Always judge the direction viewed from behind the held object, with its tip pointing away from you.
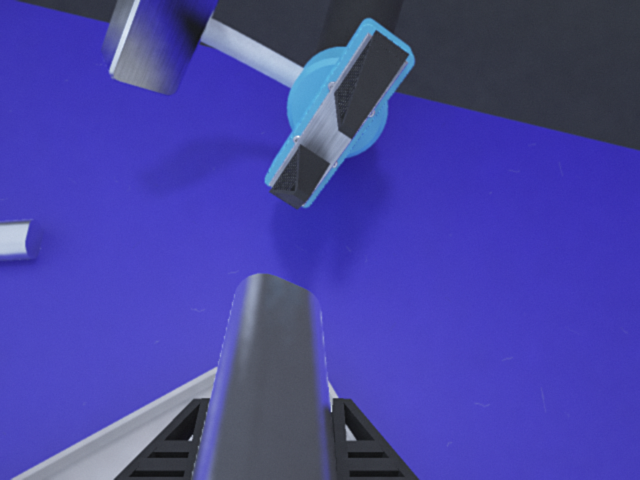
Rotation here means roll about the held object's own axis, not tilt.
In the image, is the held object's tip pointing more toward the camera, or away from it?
away
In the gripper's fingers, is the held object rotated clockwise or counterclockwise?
clockwise
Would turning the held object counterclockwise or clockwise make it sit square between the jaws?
counterclockwise
